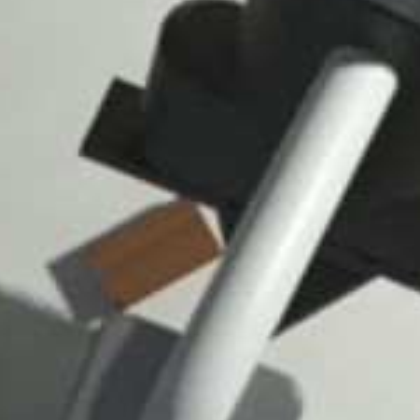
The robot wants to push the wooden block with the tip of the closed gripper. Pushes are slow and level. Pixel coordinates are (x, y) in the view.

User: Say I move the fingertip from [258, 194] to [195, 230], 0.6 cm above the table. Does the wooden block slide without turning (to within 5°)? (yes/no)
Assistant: yes
